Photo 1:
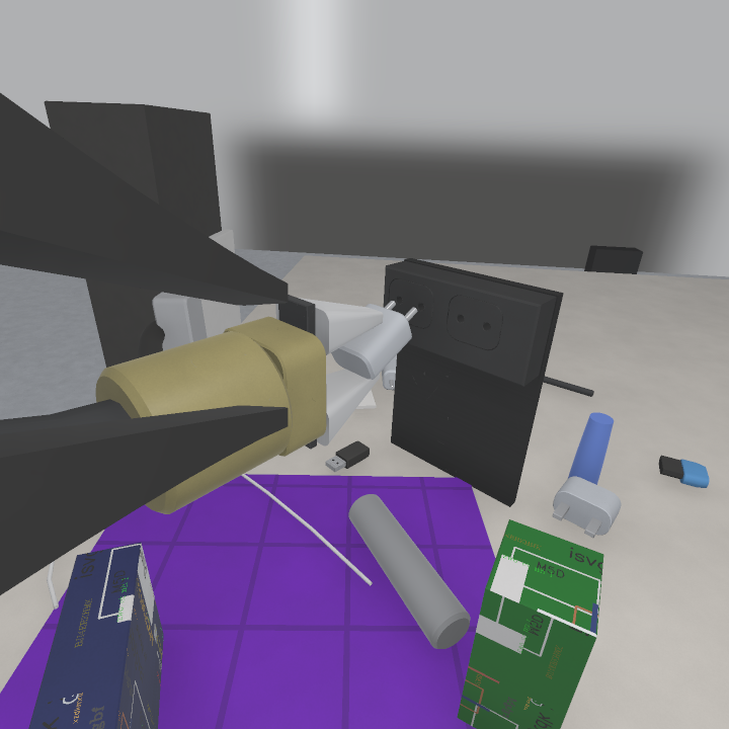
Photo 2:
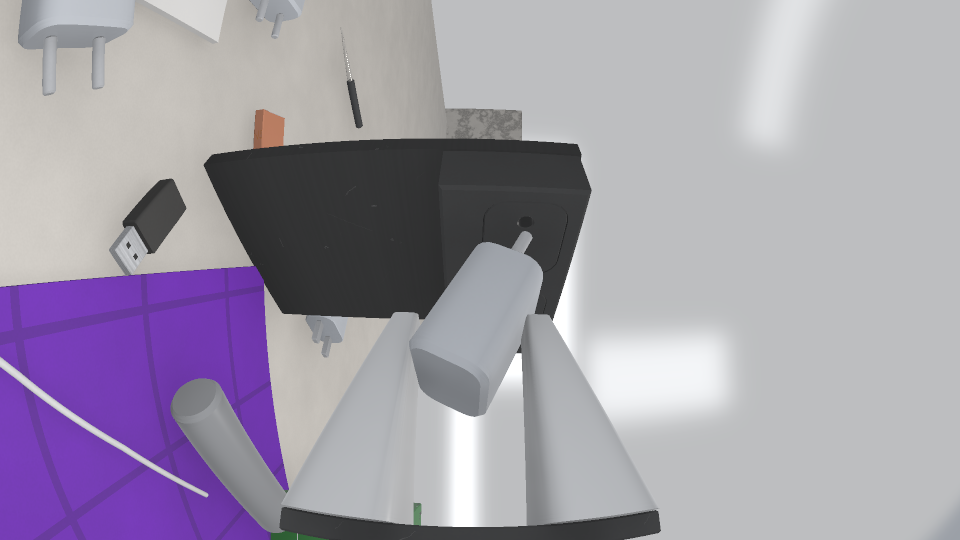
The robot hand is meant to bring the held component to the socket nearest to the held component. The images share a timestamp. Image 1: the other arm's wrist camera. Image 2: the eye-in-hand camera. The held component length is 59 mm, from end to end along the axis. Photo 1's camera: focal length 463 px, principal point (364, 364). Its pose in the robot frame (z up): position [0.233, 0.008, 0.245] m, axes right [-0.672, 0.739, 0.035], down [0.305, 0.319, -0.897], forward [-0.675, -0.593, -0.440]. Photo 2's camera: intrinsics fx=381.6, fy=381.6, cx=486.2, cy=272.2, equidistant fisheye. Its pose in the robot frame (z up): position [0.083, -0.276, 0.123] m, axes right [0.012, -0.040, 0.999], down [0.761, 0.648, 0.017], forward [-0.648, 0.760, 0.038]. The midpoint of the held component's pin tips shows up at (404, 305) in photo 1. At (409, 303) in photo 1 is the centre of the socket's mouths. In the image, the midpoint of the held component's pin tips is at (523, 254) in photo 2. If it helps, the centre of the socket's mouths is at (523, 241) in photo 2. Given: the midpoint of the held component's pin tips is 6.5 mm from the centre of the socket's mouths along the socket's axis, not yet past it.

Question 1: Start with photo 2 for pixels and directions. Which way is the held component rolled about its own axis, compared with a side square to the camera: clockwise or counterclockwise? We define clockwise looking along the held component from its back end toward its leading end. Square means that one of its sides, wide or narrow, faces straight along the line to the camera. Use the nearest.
counterclockwise

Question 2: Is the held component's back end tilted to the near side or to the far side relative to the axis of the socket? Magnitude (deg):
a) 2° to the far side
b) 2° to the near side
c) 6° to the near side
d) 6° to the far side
c
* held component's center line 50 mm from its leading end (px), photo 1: (358, 353)
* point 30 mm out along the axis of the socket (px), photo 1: (382, 313)
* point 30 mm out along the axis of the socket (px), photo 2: (529, 305)
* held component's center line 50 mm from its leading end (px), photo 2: (460, 362)
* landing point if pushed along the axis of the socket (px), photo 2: (522, 241)
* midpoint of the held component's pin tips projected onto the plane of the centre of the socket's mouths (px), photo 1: (410, 303)

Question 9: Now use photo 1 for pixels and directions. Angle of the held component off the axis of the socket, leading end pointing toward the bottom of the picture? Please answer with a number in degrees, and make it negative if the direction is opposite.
-22

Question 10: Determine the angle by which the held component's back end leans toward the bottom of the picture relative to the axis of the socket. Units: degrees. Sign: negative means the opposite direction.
+22
